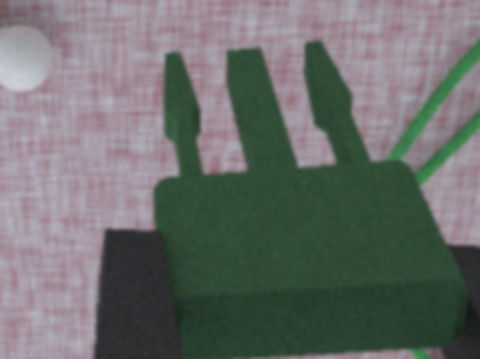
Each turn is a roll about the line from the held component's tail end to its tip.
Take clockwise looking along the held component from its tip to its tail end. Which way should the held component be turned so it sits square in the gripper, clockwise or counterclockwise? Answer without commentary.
Counterclockwise
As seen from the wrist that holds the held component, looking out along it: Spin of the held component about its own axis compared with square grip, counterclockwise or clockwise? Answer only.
Counterclockwise
